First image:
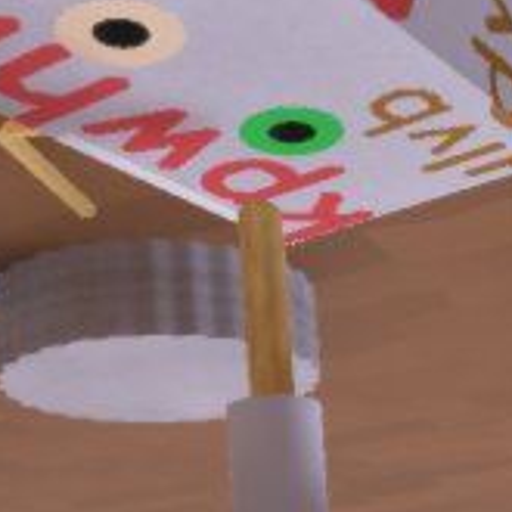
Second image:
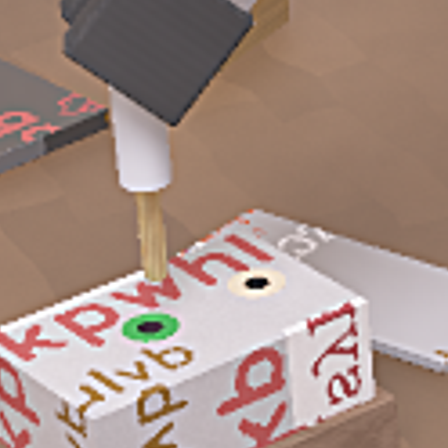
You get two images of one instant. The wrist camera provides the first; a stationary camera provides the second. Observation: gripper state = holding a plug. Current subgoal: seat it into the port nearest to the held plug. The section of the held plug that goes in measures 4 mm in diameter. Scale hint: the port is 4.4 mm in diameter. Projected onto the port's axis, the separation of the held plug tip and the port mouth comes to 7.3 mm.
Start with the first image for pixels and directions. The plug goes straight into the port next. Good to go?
No. Shift the plug 3 mm right and 2 mm away from the camera. Then slide it straight in.
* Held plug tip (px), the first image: (259, 206)
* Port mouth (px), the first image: (291, 132)
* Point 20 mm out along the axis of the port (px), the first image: (307, 351)
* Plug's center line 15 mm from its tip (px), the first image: (270, 373)
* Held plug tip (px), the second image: (156, 277)
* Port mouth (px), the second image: (150, 327)
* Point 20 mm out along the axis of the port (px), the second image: (138, 219)
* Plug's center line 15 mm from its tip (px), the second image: (147, 196)
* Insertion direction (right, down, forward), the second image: [0.04, 0.87, 0.49]
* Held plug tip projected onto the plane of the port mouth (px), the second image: (161, 316)
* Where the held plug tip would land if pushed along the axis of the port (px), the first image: (253, 124)
